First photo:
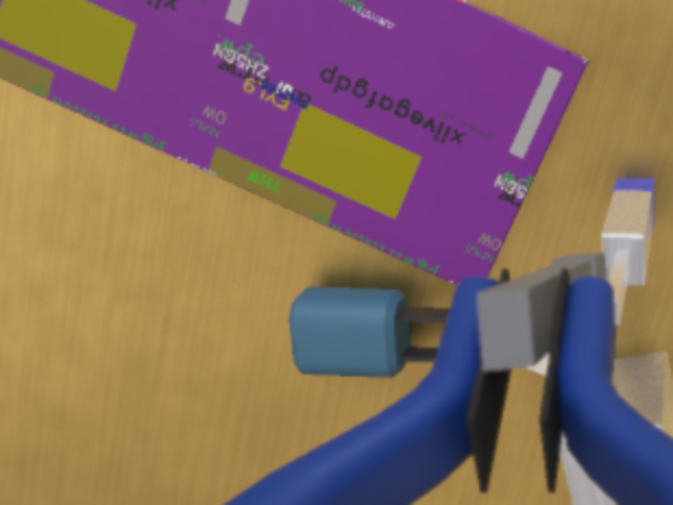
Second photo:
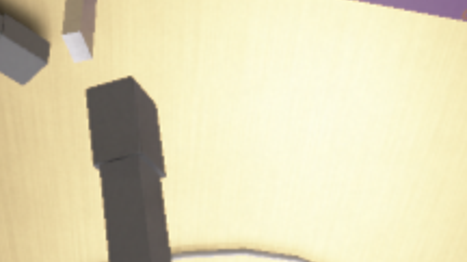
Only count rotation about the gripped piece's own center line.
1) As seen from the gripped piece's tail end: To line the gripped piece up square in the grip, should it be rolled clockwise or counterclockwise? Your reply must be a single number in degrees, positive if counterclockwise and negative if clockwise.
-5.3

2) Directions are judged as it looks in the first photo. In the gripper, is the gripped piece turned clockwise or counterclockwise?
Counterclockwise
